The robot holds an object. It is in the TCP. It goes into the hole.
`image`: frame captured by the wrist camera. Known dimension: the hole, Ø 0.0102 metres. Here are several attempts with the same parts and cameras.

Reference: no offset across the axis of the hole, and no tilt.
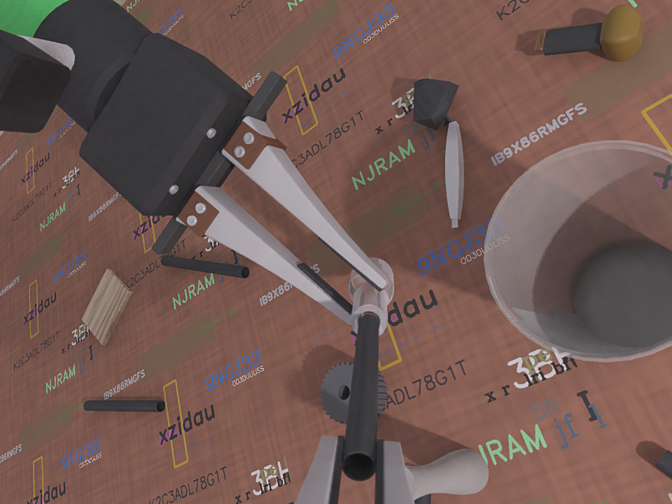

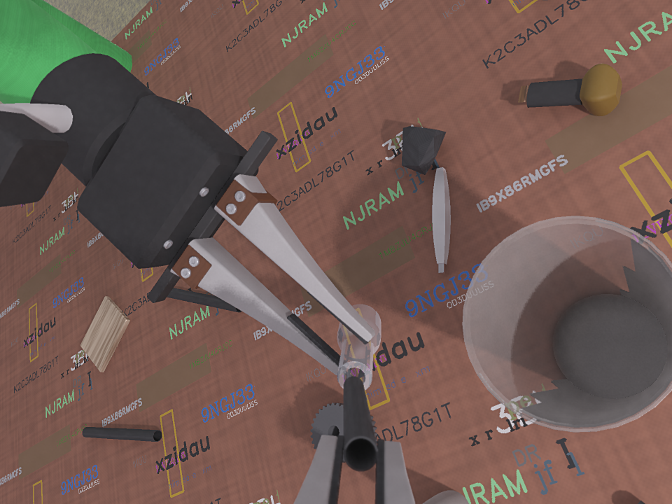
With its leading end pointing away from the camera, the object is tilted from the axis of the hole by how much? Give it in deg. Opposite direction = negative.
19

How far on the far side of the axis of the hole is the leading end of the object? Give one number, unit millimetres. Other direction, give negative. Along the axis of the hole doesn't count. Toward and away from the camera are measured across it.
-0.5
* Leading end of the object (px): [353, 386]

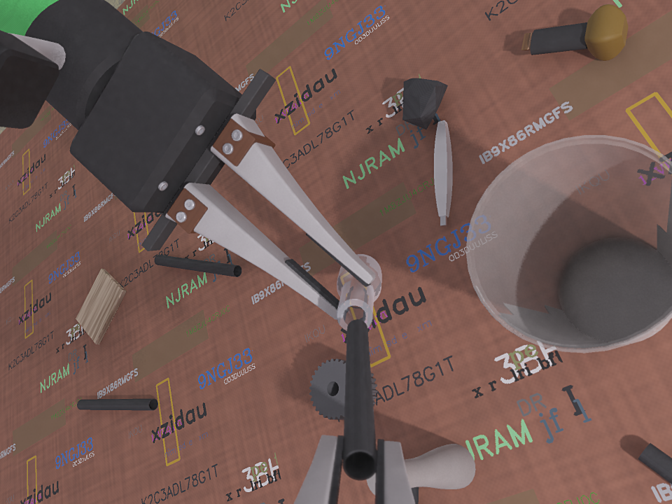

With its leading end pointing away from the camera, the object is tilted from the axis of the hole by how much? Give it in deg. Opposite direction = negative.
2

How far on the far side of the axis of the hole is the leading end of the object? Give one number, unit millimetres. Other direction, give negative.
3.9
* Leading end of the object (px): [357, 329]

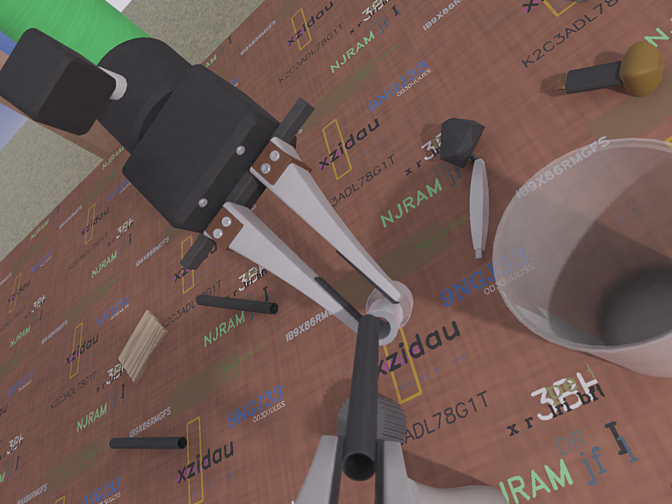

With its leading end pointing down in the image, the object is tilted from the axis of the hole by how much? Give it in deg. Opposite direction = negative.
-9

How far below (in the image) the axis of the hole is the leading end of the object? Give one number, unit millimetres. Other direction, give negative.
-1.9
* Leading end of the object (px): [368, 324]

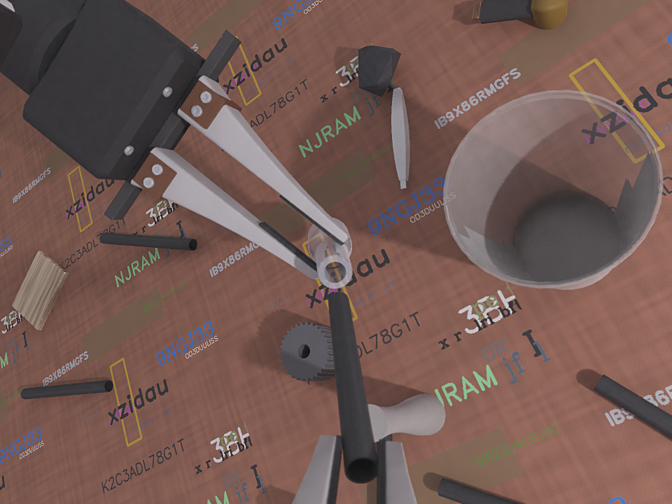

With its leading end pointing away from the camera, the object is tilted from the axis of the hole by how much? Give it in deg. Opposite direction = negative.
-6

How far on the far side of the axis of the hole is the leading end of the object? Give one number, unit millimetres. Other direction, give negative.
7.3
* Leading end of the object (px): [338, 301]

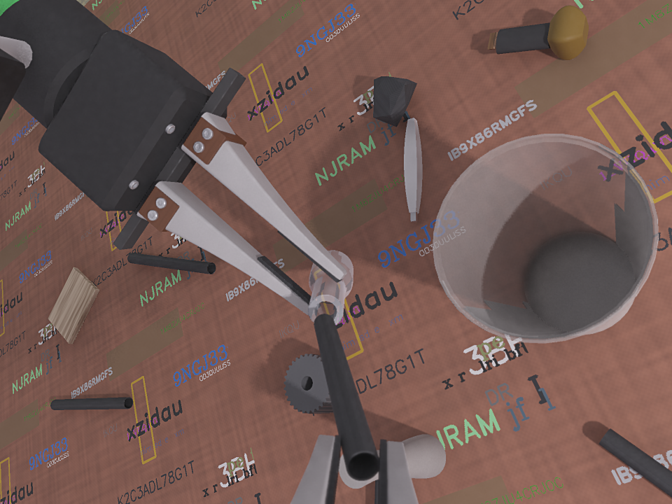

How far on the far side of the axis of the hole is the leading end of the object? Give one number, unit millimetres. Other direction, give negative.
1.5
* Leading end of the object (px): [324, 323]

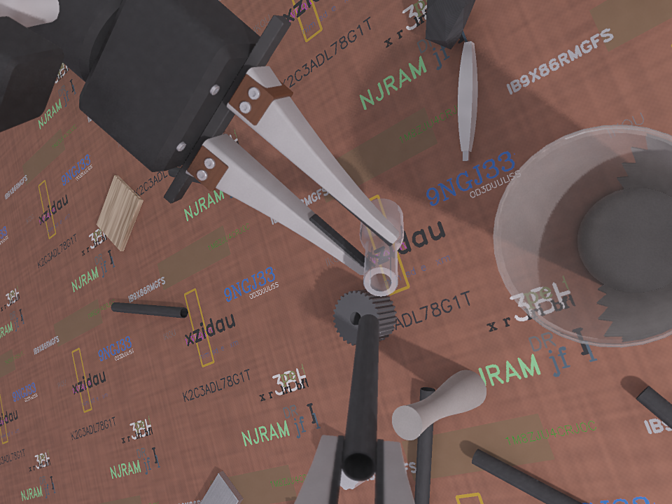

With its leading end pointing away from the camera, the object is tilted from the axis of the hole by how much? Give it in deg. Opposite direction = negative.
16

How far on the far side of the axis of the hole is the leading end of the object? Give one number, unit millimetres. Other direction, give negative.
7.0
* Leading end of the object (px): [368, 324]
